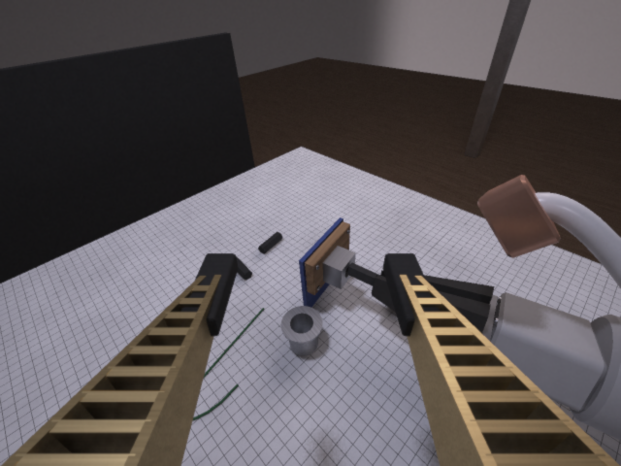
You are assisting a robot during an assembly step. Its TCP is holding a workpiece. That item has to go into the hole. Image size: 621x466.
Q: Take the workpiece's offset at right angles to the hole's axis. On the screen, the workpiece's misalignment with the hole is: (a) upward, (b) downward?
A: (a) upward
